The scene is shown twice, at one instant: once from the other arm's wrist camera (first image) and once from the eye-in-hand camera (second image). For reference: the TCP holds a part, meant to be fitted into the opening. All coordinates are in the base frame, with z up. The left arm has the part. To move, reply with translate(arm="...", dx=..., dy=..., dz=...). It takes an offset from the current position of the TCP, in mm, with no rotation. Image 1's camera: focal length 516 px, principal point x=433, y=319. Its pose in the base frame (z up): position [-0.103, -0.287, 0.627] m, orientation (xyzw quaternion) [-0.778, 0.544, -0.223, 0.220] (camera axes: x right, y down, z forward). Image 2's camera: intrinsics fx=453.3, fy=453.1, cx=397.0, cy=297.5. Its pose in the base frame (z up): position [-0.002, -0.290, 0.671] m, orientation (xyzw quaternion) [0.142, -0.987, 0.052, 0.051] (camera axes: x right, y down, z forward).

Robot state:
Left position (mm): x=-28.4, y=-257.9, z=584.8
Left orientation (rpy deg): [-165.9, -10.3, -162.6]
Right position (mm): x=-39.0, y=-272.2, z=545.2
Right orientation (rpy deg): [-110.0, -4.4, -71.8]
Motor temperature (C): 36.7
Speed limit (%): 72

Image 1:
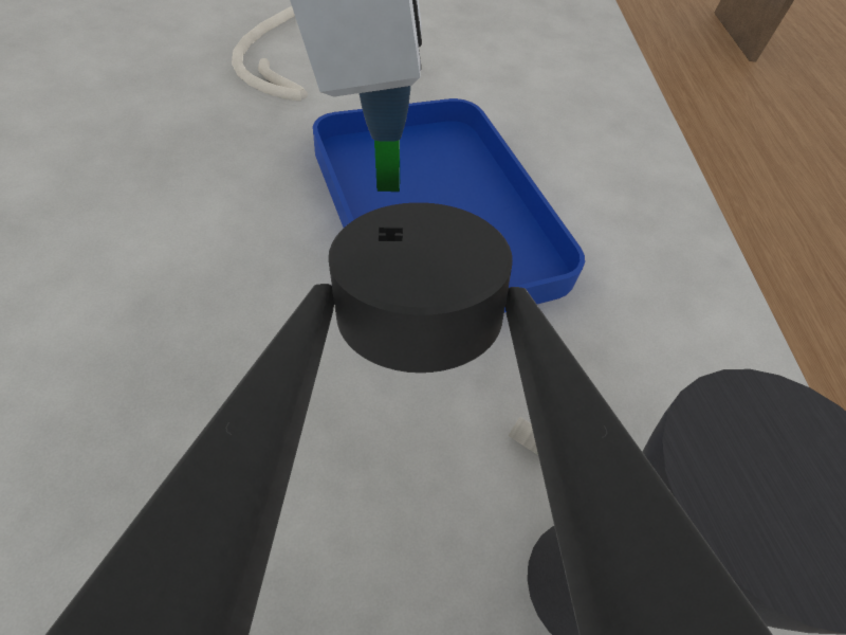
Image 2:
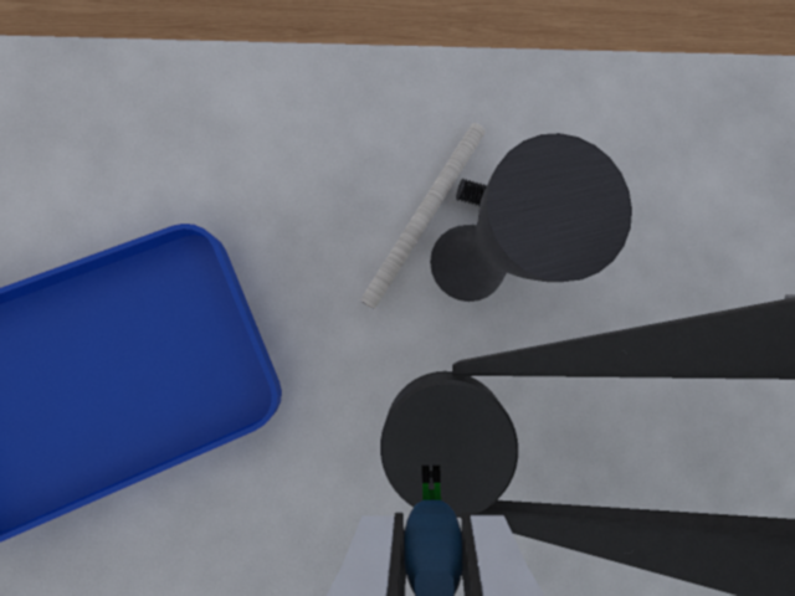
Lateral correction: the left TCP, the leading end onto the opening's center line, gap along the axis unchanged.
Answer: translate(arm="left", dx=0.0, dy=0.0, dz=0.0)
